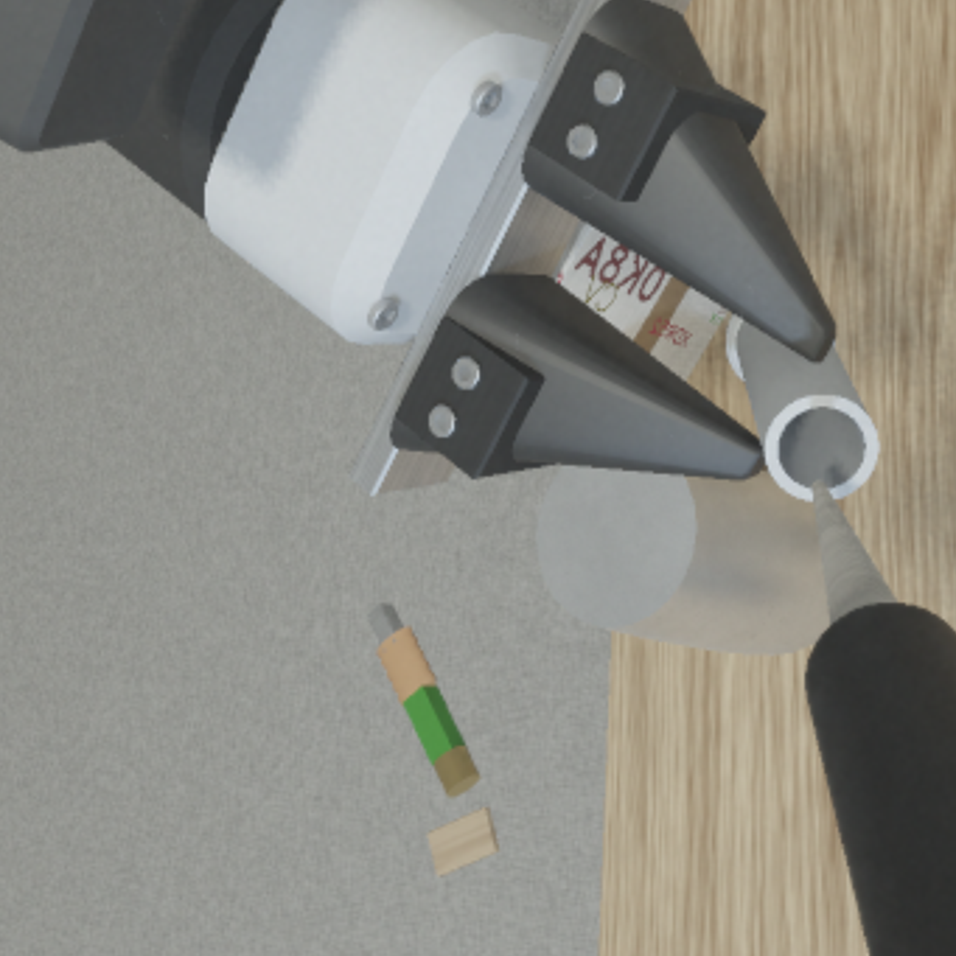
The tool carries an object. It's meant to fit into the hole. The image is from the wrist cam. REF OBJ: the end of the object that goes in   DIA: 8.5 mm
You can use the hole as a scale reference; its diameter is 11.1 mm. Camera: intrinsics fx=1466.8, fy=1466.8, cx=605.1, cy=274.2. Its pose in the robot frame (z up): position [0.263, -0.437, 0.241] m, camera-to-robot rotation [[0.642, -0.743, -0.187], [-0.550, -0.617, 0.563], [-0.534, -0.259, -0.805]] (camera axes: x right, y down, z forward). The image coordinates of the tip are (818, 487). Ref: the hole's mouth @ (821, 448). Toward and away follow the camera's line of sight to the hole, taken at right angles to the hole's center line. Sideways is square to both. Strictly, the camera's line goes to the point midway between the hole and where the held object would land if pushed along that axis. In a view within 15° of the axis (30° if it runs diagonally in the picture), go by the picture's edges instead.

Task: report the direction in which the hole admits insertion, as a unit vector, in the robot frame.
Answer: [0.00, 0.69, -0.73]

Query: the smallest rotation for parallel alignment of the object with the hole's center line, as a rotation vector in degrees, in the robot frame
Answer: [1, -1, -1]

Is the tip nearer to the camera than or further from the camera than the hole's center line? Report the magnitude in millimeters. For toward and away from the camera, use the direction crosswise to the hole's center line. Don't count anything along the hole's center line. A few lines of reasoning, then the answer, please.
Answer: Tip at (818, 487), hole at (821, 448)
Gap along the axis ≈ 11.1 mm
Pushed straight in, it lands at (807, 454)
Its miss has a component of 0.4 px further from the camera
Scale that way ≈ 7.49 px/mm
Offset = 0.4 / 7.49 = 0.1 mm
=> 0.1 mm further

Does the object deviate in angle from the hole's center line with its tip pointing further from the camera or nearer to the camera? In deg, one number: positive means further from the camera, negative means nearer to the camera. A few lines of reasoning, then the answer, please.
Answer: Tip at (818, 487)
50 mm back along its center line: (894, 697)
If it were straight, that would be at (896, 709)
The difference has a component of 11.6 px nearer to the camera
At about 10.6 px/mm, that's 11.6 / 10.6 = 1.1 mm
Its back end leans asin(1.1 / 50) = 1° that way, so its tip points further from the camera
=> 1

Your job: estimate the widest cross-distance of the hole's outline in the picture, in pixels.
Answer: 88

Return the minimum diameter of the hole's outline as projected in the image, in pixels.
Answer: 82

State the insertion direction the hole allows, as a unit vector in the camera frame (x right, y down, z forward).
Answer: [0.01, -0.24, 0.97]

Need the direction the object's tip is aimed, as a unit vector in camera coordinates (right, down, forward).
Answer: [0.01, -0.22, 0.98]
